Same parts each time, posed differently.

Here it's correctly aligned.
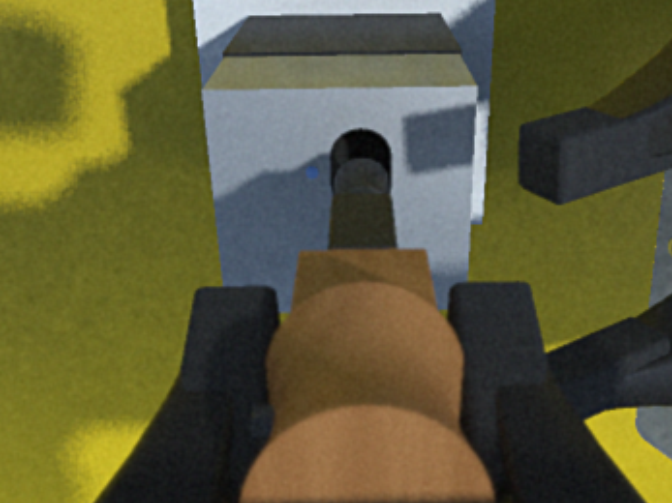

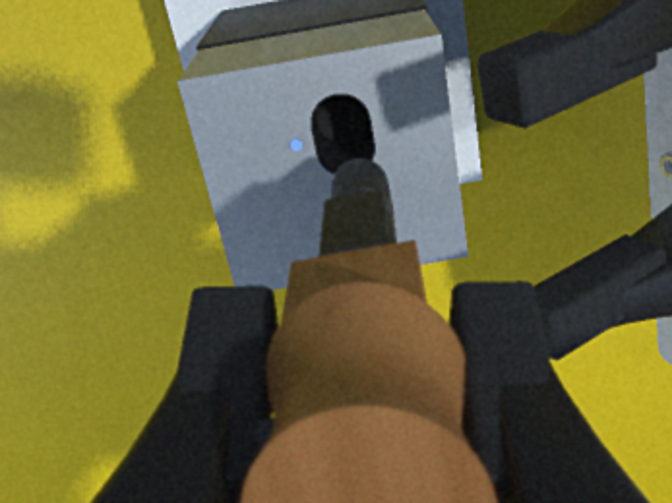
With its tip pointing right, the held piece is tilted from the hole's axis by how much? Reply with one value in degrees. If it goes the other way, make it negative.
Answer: 2

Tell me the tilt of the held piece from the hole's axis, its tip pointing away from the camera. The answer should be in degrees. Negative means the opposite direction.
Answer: 0

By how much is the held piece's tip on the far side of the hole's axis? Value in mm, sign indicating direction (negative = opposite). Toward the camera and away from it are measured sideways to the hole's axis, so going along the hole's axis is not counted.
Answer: 4.1
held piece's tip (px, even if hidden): [363, 197]
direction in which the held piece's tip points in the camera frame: [-0.02, -0.45, 0.89]
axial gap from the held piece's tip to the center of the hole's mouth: 16.5 mm
